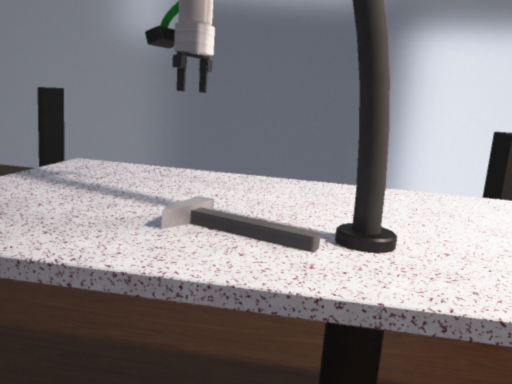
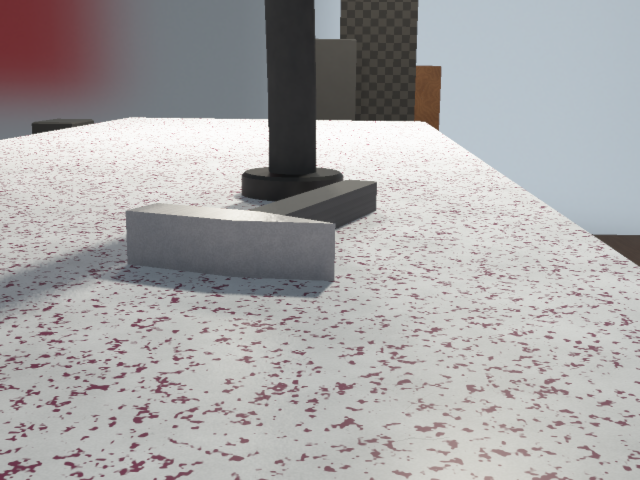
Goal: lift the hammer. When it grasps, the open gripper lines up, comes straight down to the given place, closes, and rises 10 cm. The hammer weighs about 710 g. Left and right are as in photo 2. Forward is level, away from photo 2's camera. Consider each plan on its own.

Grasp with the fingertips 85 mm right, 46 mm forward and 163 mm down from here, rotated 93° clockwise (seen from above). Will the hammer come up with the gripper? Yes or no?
No

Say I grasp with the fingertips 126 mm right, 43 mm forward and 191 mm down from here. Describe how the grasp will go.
A finger hits the hammer on the way in.

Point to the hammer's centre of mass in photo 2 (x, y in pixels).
(227, 236)

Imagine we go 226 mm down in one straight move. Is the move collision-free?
No

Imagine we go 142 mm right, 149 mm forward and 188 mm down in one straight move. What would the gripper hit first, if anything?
The hammer
